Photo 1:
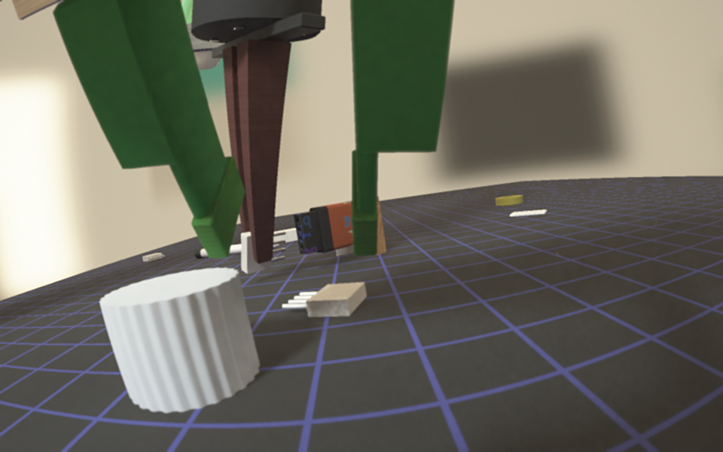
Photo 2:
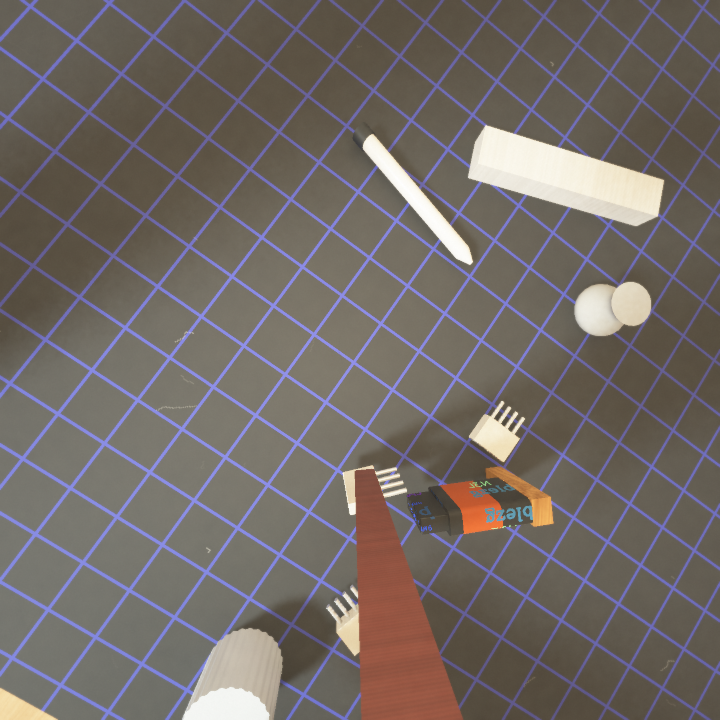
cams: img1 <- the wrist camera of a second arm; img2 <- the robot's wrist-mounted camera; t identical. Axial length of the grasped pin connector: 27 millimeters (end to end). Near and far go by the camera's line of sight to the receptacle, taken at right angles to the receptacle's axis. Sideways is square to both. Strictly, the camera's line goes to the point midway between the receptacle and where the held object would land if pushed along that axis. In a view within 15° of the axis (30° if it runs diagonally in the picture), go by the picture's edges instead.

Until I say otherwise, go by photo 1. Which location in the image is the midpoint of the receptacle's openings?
x=299, y=234
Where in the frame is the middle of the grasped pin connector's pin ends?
x=284, y=245
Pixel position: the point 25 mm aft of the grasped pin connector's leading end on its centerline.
x=247, y=253
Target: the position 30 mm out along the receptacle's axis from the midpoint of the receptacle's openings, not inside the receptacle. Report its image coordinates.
x=251, y=245
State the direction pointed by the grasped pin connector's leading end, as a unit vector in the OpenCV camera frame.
[0.68, -0.14, 0.72]
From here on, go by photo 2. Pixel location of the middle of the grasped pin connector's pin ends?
x=401, y=478
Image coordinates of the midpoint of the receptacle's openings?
x=413, y=512
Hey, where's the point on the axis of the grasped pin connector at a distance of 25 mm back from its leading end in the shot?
x=351, y=491
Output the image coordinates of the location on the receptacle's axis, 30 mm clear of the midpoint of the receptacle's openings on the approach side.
x=349, y=522
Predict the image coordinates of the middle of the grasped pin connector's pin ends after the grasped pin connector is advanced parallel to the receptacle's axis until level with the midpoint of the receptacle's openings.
x=407, y=477
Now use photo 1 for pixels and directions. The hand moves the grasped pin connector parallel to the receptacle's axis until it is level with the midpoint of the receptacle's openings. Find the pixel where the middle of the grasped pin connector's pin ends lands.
x=288, y=244
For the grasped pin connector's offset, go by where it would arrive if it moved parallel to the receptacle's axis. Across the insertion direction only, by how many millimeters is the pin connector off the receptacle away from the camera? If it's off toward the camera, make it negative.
+14.5 mm
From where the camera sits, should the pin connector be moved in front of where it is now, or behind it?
in front
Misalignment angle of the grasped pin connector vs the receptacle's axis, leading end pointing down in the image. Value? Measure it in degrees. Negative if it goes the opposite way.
1
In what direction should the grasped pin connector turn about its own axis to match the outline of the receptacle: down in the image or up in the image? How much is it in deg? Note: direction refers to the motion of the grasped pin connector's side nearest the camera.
Up, 17 degrees
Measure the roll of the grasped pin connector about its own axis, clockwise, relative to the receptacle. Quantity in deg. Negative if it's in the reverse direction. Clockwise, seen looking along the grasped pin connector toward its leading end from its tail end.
17
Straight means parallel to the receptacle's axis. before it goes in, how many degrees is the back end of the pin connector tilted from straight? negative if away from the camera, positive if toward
+5°
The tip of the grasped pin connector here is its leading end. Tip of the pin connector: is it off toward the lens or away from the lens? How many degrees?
Away from the lens, 5°
